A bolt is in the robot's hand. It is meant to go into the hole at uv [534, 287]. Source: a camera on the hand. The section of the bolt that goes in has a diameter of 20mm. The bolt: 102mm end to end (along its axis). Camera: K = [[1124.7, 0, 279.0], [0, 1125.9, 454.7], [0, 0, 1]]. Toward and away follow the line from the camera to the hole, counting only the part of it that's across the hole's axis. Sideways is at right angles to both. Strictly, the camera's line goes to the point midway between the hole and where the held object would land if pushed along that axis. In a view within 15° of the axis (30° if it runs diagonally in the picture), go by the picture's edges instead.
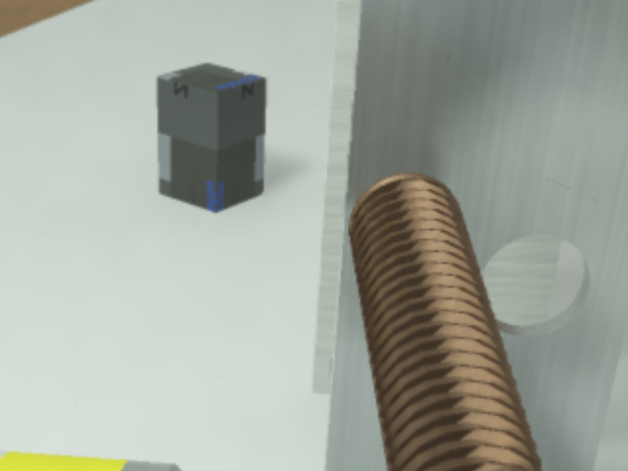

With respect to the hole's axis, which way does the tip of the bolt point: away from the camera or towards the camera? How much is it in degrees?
towards, 9°
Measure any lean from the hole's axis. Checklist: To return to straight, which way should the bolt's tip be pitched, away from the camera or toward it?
The tip should be pitched 9° away from the camera.
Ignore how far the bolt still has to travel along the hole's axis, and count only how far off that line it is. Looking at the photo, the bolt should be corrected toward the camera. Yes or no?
No
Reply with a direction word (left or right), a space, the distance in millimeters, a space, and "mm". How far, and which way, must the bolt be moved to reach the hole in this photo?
right 17.8 mm
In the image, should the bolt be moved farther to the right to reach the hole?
Yes
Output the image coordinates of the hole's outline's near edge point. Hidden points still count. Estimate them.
[518, 239]
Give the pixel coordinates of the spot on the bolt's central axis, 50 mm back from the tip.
[446, 402]
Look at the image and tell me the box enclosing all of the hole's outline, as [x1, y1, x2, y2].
[478, 235, 590, 336]
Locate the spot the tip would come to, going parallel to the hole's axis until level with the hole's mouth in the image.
[398, 199]
